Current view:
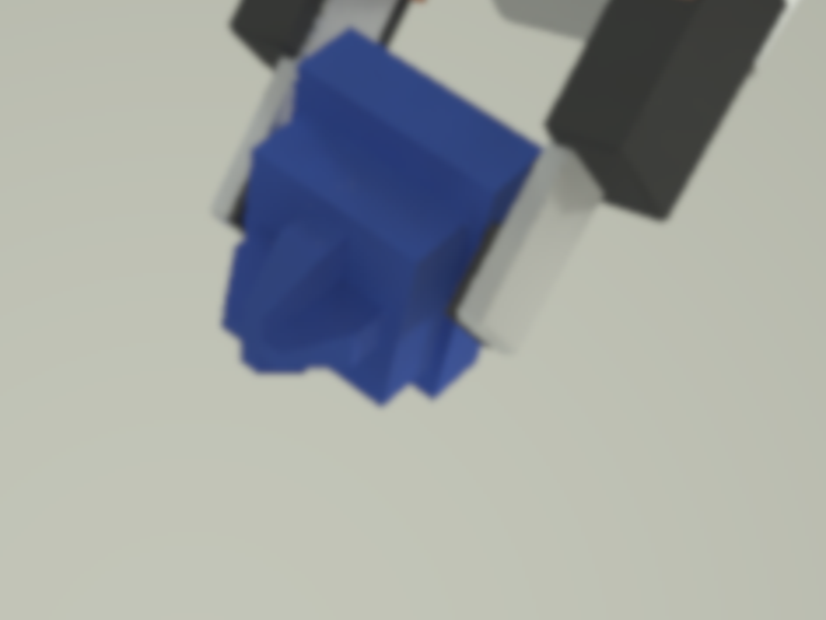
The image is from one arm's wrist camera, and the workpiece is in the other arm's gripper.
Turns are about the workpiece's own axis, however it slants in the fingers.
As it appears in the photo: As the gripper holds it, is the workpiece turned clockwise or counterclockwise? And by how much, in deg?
Clockwise, 14.9 degrees
